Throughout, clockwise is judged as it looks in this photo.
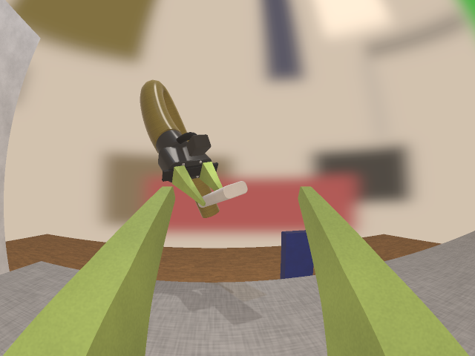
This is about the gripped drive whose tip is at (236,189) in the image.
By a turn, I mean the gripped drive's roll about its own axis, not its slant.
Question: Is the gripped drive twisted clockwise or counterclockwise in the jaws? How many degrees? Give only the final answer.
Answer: Counterclockwise, 4°
